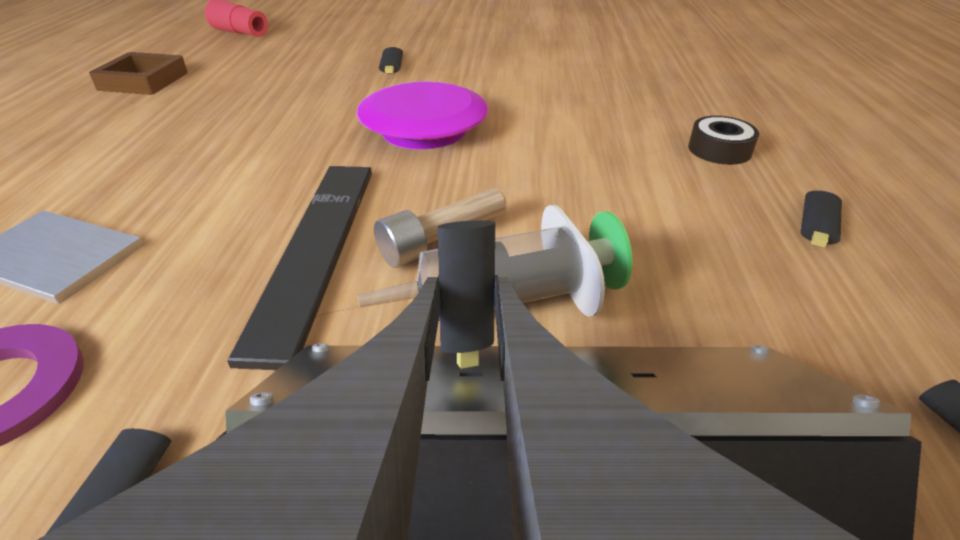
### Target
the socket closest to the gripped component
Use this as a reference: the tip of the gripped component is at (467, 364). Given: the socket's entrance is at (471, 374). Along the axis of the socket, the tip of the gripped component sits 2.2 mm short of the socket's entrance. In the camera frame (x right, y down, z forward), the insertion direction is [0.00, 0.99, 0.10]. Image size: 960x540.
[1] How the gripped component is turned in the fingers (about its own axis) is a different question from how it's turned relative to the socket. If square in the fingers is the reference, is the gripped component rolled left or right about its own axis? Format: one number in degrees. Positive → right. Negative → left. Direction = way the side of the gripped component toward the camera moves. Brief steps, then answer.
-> Across its tip, its midline runs from (458, 366) to (476, 363)
Square in the fingers, that would run from (458, 364) to (477, 364)
So it's rolled about 21° right
So: 21
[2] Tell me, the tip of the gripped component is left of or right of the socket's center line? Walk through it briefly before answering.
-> Tip at (467, 364), socket at (471, 374)
Gap along the axis ≈ 2.2 mm
Pushed straight in, it lands at (467, 373)
Its miss has a component of 3.8 px left
Scale that way ≈ 3.94 px/mm
Offset = 3.8 / 3.94 = 1.0 mm
So: Left
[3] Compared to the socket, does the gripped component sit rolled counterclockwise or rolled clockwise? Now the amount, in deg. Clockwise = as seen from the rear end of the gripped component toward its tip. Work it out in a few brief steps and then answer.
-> Across its tip, its midline runs from (458, 366) to (476, 363)
Matched to the socket, that would run from (458, 364) to (477, 364)
So it's rolled about 21° counterclockwise
So: Counterclockwise, 21 degrees
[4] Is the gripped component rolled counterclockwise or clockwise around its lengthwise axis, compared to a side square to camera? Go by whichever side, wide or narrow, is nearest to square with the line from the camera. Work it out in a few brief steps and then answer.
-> Across its tip, its midline runs from (458, 366) to (476, 363)
Square to the camera, that would run from (458, 364) to (477, 364)
So it's rolled about 20° counterclockwise
So: Counterclockwise
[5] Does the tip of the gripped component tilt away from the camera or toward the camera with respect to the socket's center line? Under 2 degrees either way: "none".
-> Away
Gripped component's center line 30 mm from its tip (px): (467, 252)
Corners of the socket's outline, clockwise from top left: (460, 372), (482, 372), (482, 376), (460, 376)
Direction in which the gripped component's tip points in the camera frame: [0.00, 0.95, 0.32]
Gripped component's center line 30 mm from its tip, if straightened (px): (468, 246)
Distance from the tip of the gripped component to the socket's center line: 1.6 mm
